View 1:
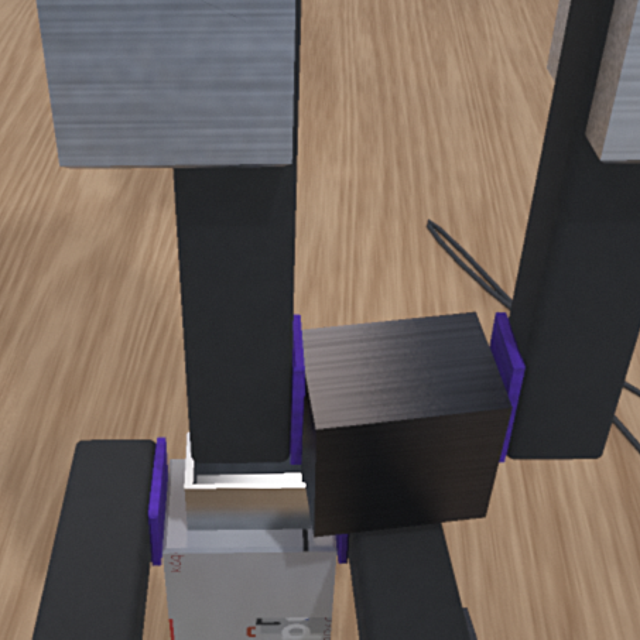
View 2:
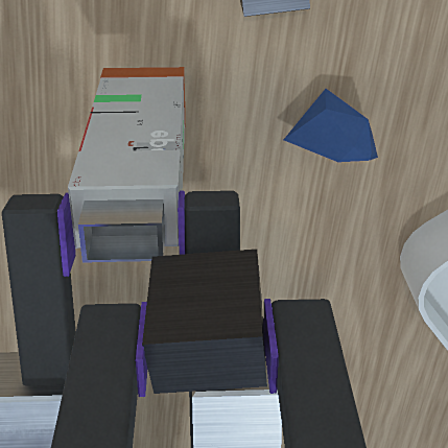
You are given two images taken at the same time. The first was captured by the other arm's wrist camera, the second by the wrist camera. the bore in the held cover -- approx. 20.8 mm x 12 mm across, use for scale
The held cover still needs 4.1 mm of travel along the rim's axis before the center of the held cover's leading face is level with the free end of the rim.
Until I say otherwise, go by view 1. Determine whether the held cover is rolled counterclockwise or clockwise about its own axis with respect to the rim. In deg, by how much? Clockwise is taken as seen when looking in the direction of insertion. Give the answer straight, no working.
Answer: Counterclockwise, 5°
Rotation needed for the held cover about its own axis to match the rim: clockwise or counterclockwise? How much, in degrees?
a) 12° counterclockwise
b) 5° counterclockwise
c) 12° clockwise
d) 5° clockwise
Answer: d
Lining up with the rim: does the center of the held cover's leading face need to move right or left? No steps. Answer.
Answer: Left
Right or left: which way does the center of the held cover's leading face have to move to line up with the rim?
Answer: Left
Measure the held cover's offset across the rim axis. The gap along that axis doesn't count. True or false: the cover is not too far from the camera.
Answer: True
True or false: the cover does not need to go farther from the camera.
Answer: False
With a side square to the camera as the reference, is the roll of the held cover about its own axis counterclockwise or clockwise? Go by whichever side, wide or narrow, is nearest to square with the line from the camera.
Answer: Counterclockwise
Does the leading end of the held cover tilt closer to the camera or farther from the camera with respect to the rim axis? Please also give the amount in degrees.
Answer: Farther, 7°
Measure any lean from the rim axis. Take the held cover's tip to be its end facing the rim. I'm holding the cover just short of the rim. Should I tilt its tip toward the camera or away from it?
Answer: Toward the camera.
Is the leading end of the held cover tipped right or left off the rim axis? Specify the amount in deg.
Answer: Right, 1°
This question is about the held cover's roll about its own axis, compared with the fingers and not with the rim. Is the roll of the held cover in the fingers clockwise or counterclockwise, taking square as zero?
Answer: Counterclockwise
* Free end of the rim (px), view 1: (248, 458)
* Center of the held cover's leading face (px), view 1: (387, 479)
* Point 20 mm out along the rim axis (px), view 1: (247, 369)
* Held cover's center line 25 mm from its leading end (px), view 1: (399, 375)
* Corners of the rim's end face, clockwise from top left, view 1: (187, 432), (309, 430), (313, 486), (184, 488)
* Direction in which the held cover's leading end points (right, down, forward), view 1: [0.04, 0.74, 0.67]
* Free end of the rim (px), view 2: (121, 243)
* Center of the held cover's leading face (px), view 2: (208, 276)
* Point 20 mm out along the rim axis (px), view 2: (113, 296)
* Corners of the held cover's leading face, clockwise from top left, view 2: (152, 255), (257, 248), (261, 296), (162, 303)
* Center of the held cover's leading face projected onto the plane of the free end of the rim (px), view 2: (207, 266)
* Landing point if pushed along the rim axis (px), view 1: (385, 496)
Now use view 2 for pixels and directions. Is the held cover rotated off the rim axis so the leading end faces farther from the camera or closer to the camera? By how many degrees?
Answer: Closer, 7°
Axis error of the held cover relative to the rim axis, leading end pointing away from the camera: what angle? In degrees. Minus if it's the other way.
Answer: -7
